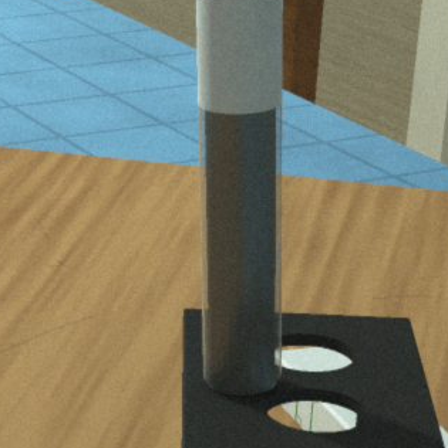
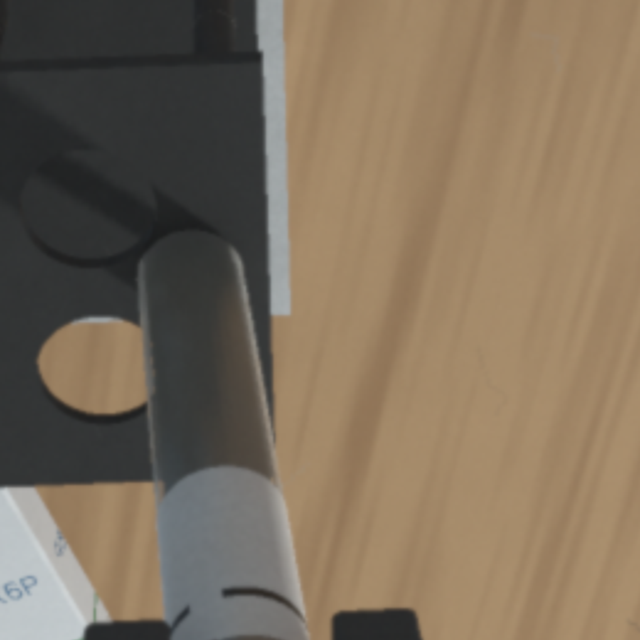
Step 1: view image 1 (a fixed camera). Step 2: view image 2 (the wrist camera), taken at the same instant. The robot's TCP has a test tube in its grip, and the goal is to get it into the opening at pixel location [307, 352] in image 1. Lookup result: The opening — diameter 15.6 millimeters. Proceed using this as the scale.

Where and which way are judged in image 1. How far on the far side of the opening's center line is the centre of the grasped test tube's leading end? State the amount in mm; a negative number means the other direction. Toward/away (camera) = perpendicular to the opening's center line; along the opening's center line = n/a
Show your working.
Image 1: tip at (242, 380), opening at (307, 352)
Image 2: tip at (189, 271), opening at (102, 371)
Let g be the gap along the axis, d the offset away from image 1's camera, and s the offset to the right in image 1
s ≈ -10.1 mm
In image 1 it looks -5.3 mm out along the axis: 0.92 g + 0.39 d + 0.01 s = -5.3
In image 2 it looks -12.3 mm out along the axis: 0.57 g + 0.82 d + 0.06 s = -12.3
Solving: g = 0.6 mm, d = -14.6 mm
Answer: -14.6
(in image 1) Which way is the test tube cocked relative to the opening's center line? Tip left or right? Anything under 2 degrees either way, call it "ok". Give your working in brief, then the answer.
Tip at (242, 380)
50 mm back along its center line: (239, 67)
If it were straight, that would be at (265, 67)
The difference has a component of 25.5 px left
At about 6.92 px/mm, that's 25.5 / 6.92 = 3.7 mm
Its rear end leans asin(3.7 / 50) = 4° that way, so its tip points right
Answer: Right
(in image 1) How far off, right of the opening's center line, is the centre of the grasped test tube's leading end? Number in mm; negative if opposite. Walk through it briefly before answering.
Tip at (242, 380), opening at (307, 352)
Gap along the axis ≈ 0.6 mm
Pushed straight in, it lands at (242, 383)
Its miss has a component of 62.9 px left
Scale that way ≈ 6.25 px/mm
Offset = 62.9 / 6.25 = 10.1 mm
Answer: -10.1
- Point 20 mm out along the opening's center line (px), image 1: (318, 236)
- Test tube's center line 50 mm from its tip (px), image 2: (226, 554)
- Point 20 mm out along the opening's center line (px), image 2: (93, 475)
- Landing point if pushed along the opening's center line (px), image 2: (189, 269)
